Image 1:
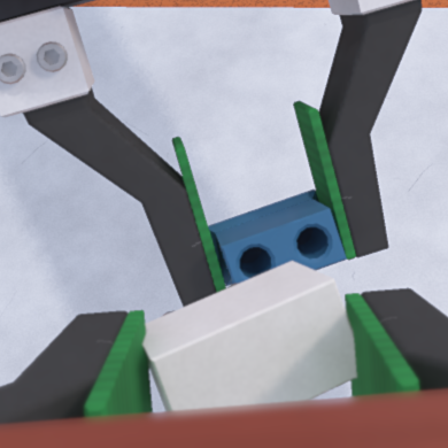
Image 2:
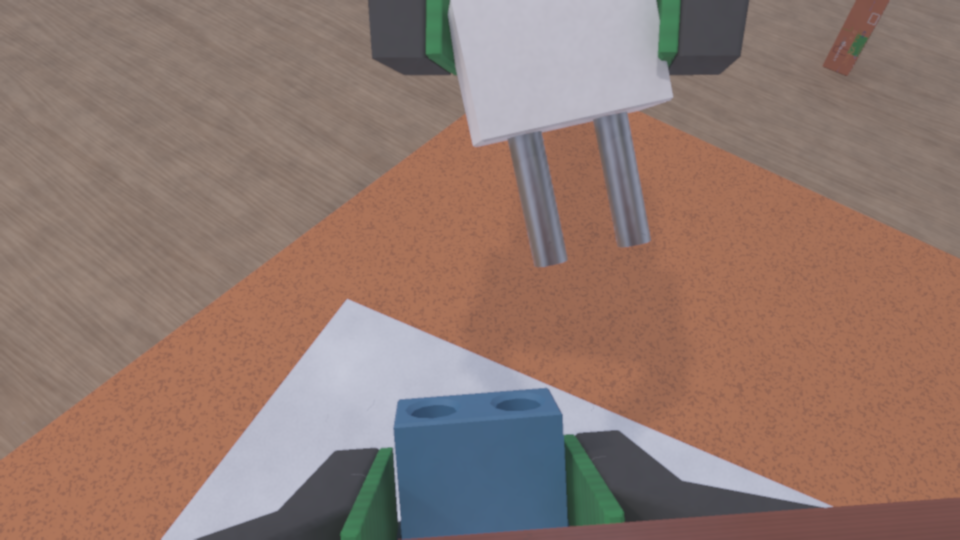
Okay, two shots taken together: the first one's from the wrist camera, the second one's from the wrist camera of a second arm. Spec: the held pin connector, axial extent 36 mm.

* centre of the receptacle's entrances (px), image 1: [284, 253]
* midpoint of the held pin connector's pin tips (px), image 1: [205, 310]
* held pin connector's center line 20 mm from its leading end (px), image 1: [233, 337]
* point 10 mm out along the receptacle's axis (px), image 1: [292, 262]
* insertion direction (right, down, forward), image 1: [-0.09, -0.02, 1.00]
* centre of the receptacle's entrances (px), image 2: [475, 404]
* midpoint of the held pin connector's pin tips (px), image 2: [592, 253]
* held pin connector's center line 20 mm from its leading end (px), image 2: [564, 109]
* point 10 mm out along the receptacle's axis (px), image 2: [471, 336]
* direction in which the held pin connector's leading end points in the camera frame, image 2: [0.22, 0.96, 0.15]
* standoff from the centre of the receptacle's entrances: 20 mm
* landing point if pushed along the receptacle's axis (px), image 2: [597, 394]
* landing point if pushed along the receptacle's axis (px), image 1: [200, 285]
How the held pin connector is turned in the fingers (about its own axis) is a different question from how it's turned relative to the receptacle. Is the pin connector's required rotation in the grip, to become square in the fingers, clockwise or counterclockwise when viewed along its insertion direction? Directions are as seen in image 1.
Clockwise
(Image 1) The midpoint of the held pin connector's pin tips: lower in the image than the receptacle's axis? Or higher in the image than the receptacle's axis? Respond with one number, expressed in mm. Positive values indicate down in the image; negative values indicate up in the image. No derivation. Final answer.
+6
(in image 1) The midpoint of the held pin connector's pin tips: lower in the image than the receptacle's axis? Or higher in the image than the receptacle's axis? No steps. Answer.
lower
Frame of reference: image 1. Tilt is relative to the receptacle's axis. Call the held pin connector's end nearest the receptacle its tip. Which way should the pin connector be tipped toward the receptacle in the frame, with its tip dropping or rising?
rising
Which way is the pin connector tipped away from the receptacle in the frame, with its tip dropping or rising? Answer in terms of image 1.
dropping
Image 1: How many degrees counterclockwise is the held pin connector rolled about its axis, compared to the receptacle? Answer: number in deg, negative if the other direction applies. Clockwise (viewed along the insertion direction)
+1
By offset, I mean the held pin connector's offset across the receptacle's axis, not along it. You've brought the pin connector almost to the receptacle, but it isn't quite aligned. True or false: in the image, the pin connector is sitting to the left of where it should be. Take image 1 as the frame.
True
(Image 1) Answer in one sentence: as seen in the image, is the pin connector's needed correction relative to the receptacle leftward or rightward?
Its needed correction is rightward.
